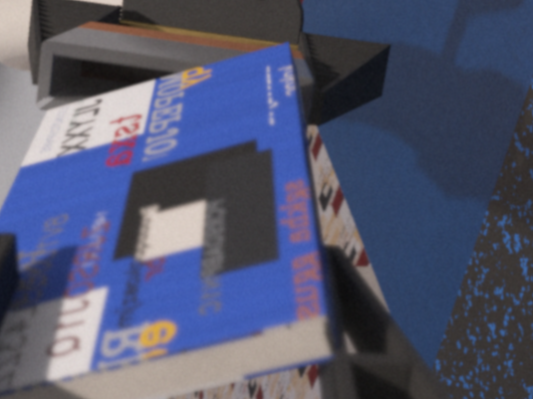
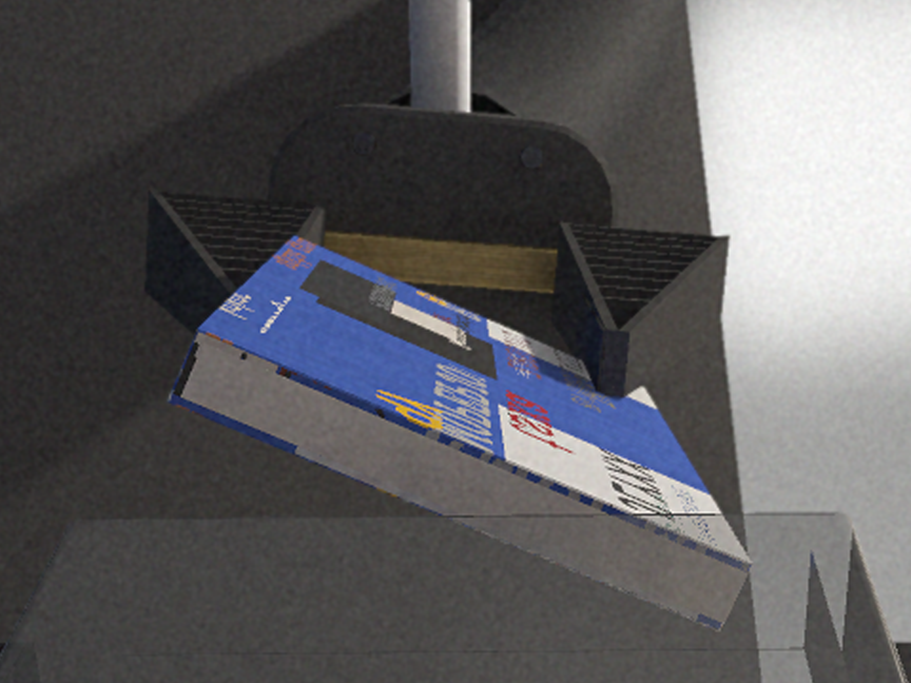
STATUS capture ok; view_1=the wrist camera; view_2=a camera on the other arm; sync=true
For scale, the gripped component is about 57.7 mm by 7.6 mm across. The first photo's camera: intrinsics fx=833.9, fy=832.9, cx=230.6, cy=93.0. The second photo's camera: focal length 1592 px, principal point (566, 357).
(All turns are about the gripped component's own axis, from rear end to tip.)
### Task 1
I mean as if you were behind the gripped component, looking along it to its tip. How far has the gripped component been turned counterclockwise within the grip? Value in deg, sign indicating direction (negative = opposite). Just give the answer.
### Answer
19
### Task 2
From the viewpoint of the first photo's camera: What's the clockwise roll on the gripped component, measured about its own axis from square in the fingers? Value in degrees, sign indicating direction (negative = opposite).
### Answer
-19
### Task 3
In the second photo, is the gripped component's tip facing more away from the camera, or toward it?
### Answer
toward
